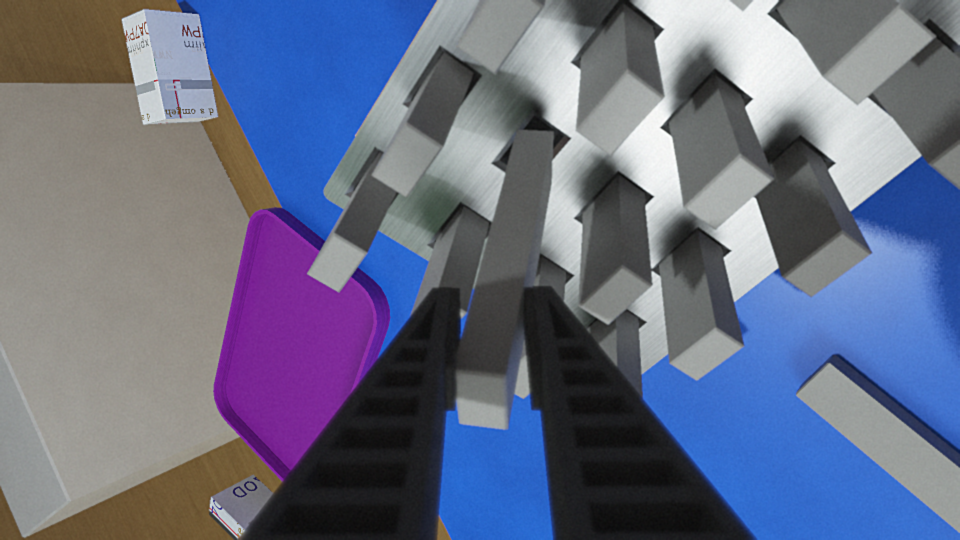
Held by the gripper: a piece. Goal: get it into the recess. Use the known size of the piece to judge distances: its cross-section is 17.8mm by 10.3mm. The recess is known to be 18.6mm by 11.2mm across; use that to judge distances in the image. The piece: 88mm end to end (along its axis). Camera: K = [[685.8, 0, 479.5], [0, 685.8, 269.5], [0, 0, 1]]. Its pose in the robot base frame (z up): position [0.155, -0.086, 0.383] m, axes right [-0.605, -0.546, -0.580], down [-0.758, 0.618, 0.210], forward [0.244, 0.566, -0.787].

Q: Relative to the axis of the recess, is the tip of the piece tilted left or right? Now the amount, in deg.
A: right, 1°
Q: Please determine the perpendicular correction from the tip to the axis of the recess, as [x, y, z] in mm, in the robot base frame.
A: [0.1, 3.5, 0.0]
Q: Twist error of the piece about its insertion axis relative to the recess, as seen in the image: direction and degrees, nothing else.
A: counterclockwise 35°
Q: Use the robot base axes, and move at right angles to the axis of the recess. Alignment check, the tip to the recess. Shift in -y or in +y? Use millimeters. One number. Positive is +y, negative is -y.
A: 3
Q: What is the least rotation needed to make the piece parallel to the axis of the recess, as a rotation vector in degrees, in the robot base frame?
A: [5, 2, 3]
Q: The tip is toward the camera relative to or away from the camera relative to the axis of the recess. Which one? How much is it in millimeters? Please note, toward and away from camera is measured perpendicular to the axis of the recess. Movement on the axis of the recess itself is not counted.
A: toward, 3 mm
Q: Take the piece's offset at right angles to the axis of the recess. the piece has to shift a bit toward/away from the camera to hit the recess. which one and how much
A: away, 3 mm
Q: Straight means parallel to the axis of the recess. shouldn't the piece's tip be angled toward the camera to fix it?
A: no
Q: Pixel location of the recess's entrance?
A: (530, 150)
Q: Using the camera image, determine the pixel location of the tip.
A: (535, 156)
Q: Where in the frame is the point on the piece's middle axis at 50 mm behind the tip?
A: (509, 272)
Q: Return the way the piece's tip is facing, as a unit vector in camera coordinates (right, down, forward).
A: [0.18, -0.67, 0.72]
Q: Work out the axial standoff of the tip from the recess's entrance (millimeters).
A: 9 mm
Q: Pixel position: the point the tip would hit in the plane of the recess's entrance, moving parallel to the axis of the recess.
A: (537, 142)
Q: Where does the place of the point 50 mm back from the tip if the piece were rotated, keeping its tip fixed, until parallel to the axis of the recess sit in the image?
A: (517, 256)
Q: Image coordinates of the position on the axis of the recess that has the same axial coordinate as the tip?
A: (527, 164)
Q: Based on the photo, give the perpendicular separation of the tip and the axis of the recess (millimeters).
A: 3 mm
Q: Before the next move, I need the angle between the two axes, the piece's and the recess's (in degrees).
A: 6°
